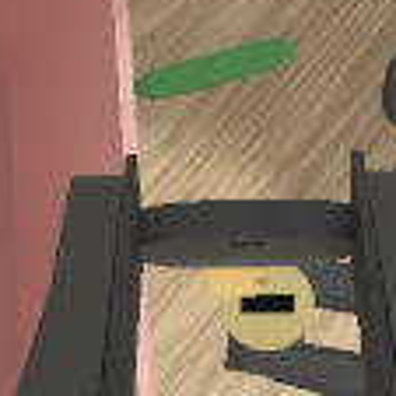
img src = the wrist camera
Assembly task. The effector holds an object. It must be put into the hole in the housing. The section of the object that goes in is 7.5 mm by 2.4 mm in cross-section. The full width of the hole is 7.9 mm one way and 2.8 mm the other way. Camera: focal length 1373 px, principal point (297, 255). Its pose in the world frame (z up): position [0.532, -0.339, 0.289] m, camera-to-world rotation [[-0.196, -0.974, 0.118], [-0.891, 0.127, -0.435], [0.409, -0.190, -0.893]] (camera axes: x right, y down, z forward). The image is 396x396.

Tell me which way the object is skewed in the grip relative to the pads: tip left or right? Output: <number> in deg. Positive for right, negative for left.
-2
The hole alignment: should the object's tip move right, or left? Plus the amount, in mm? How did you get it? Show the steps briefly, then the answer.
Tip at (235, 287), hole at (266, 303)
Gap along the axis ≈ 21.2 mm
Pushed straight in, it lands at (236, 303)
Its miss has a component of 30.1 px left
Scale that way ≈ 7.0 px/mm
Offset = 30.1 / 7.0 = 4.3 mm
Answer: 4.3 mm right
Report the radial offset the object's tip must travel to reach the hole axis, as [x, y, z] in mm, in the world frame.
[-0.9, -3.9, 1.6]
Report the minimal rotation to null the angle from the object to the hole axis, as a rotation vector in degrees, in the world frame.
[-2, 0, 0]
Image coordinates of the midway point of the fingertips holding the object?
(245, 198)
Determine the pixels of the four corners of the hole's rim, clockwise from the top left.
(239, 293), (294, 293), (294, 313), (239, 313)
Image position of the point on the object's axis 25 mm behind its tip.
(241, 260)
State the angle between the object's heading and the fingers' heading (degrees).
46
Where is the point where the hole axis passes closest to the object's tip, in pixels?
(268, 288)
